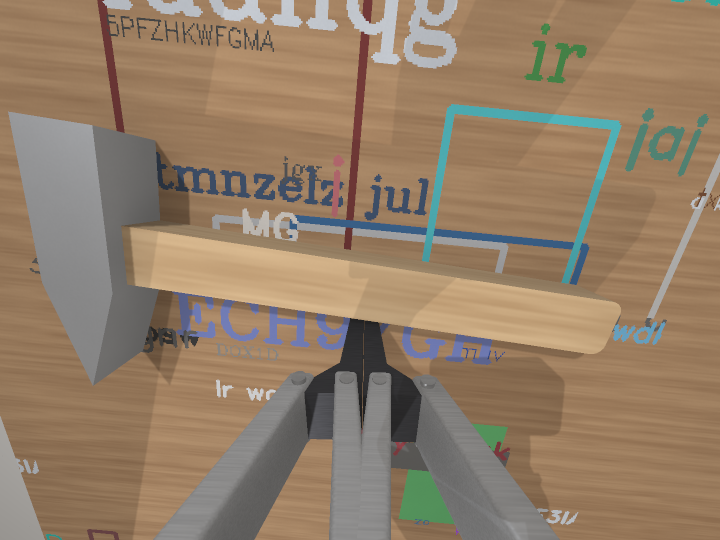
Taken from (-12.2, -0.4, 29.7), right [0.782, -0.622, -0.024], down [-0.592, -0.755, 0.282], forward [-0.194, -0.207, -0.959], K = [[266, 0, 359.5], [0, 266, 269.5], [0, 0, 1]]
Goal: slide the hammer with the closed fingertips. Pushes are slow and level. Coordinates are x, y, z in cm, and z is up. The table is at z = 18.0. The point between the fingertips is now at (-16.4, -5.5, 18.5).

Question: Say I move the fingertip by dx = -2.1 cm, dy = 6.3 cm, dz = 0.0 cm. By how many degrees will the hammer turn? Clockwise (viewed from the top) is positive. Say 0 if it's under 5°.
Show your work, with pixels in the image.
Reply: The push goes from (363, 336) to (238, 261).
In the image, it goes mostly left.
The center of mass is at (136, 244). Projected to the push's height, it's at (150, 241).
The push's line passes above the center of mass.
Pushing left, above the center of mass, turns it counterclockwise.
Answer: -23

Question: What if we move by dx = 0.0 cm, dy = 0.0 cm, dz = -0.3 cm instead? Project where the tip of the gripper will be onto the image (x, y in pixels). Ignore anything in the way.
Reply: (363, 333)

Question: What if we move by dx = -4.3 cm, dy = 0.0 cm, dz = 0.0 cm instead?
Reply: (297, 382)
